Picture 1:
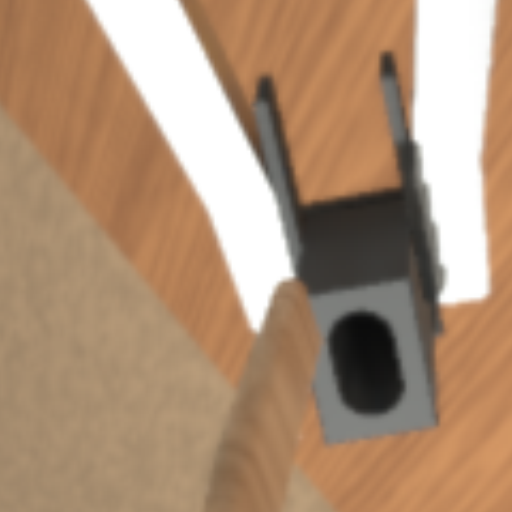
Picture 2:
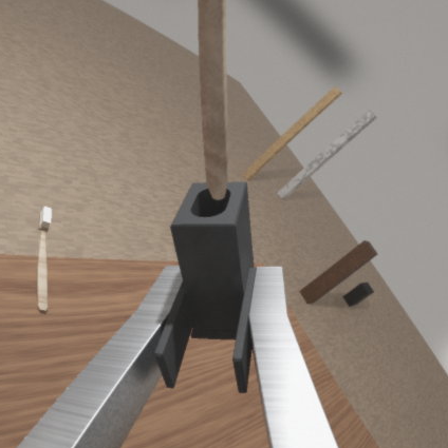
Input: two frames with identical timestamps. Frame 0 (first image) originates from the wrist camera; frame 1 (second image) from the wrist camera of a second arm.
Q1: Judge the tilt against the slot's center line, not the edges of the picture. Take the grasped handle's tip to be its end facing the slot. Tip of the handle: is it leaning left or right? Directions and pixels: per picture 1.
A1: Right.
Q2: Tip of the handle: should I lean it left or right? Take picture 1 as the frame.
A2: Left.
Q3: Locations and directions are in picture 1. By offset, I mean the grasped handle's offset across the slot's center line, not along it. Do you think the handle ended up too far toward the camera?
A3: Yes
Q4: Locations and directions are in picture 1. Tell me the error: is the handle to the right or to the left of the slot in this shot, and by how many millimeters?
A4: To the left, 9.2 millimeters
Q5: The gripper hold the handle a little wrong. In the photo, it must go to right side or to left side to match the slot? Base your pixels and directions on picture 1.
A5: Right side
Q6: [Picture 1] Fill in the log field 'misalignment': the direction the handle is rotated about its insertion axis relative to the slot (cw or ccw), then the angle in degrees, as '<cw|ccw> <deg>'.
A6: ccw 6
